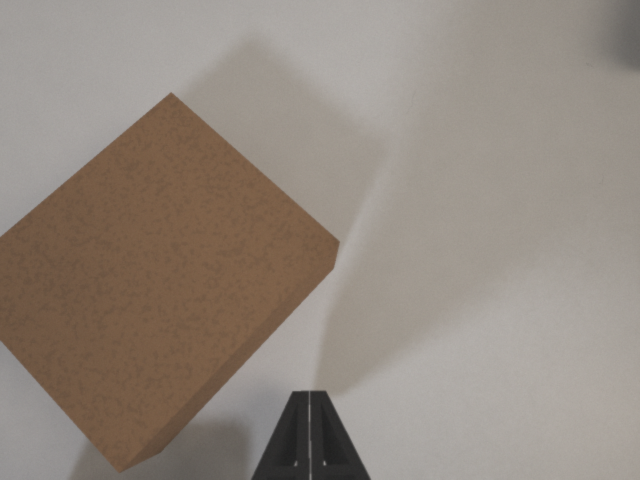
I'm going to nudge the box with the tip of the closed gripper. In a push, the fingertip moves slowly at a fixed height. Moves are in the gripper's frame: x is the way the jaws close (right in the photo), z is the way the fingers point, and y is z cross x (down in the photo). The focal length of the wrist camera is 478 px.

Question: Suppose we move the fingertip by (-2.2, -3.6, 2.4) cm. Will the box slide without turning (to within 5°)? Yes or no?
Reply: No
